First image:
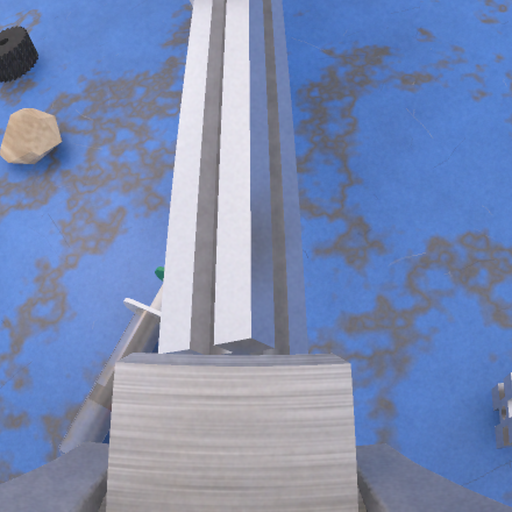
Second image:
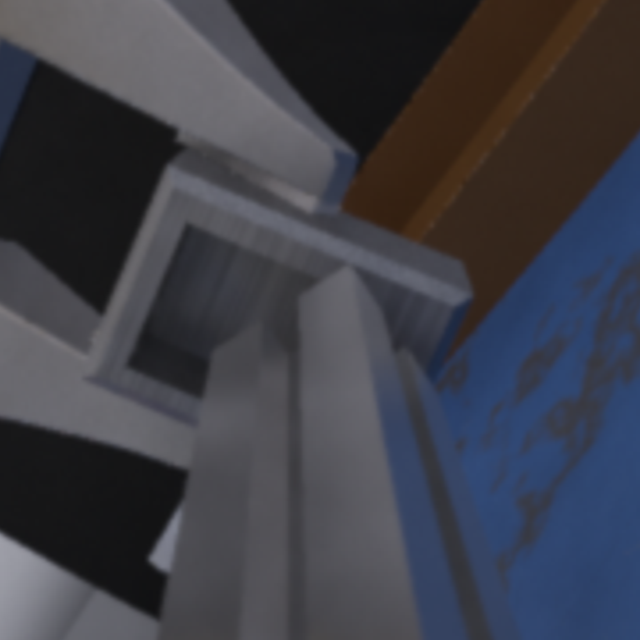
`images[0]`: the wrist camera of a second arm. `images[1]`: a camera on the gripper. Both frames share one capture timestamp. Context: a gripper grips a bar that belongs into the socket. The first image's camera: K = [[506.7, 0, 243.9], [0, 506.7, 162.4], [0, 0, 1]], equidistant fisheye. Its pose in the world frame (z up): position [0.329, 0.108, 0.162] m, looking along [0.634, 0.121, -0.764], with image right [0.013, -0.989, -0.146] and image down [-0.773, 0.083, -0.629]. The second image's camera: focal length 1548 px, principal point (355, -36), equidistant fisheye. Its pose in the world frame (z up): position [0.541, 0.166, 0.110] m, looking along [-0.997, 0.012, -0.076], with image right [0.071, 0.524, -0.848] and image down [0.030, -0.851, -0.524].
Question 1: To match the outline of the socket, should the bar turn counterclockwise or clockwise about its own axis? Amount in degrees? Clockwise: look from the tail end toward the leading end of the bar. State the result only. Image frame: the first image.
34° counterclockwise

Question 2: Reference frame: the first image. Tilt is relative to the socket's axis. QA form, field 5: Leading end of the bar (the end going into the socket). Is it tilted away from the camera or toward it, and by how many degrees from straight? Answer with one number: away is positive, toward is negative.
-3°

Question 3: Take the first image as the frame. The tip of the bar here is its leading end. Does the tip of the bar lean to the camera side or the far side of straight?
It leans to the camera side, by 3°.

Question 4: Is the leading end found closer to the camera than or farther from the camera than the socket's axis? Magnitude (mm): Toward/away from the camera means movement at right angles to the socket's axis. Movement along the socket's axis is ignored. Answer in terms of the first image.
13.0 mm farther

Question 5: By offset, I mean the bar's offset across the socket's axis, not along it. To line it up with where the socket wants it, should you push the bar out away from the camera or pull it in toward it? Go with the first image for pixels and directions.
Pull in

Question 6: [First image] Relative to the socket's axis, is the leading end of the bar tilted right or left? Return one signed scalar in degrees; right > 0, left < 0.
0
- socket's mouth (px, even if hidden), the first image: (237, 373)
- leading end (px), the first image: (235, 359)
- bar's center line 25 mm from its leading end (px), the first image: (236, 241)
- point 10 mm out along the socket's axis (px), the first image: (237, 314)
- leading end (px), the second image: (325, 373)
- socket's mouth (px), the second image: (230, 327)
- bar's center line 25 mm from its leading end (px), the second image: (331, 433)
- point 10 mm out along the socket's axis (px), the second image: (223, 345)
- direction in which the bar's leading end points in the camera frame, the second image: [-0.04, 0.00, 1.00]
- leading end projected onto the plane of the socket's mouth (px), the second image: (326, 363)
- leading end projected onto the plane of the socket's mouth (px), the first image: (234, 386)

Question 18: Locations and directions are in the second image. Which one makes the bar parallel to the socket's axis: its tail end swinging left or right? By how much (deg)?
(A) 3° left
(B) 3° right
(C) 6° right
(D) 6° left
A

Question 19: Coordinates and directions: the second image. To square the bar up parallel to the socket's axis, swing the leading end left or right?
right

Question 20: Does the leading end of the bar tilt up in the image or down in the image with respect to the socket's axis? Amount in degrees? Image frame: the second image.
1° up
